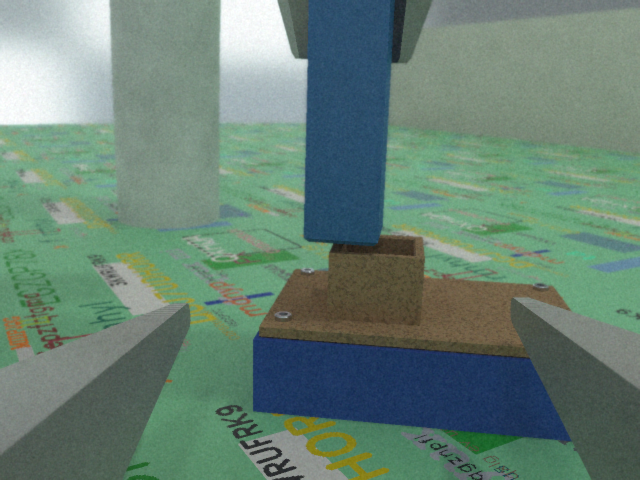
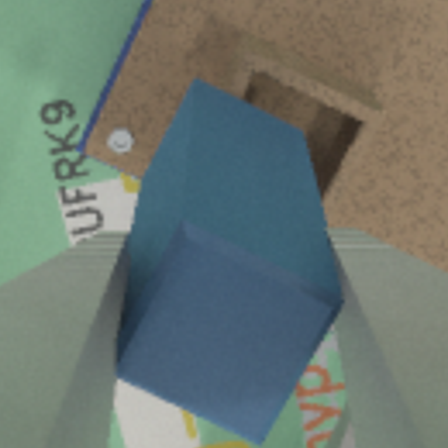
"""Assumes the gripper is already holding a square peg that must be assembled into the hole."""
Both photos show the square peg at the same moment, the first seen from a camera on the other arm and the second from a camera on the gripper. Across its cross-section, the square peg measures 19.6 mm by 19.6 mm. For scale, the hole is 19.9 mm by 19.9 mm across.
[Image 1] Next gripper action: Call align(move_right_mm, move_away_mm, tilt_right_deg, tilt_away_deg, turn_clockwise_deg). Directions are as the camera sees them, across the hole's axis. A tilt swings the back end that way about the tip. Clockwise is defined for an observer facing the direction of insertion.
align(9.6, 3.7, 0, 0, -2)
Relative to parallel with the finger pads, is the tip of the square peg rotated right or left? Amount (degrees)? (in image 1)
0.2 degrees right
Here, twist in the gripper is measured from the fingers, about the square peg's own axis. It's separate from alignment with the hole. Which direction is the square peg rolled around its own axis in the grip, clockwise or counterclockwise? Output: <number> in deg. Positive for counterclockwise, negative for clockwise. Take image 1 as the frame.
-28.4
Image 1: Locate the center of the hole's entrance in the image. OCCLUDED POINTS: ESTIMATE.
[378, 244]
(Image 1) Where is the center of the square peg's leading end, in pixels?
[344, 236]
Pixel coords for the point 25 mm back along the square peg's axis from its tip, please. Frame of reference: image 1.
[348, 145]
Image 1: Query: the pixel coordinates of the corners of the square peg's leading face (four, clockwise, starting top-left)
[319, 227], [378, 231], [373, 246], [308, 241]
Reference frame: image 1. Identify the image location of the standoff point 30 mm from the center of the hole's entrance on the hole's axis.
[384, 137]
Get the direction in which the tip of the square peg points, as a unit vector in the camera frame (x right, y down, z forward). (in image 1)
[-0.03, 0.97, 0.25]
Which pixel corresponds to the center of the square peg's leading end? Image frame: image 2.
[221, 153]
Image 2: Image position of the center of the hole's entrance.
[282, 149]
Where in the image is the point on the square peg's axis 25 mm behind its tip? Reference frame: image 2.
[221, 201]
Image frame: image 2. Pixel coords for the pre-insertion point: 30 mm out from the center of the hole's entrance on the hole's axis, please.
[294, 206]
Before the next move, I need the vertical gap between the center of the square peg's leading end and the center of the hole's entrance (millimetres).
3
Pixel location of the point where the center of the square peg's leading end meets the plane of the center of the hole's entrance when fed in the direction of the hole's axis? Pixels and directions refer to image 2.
[221, 148]
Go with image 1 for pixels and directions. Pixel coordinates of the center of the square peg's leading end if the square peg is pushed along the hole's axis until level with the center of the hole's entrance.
[344, 245]
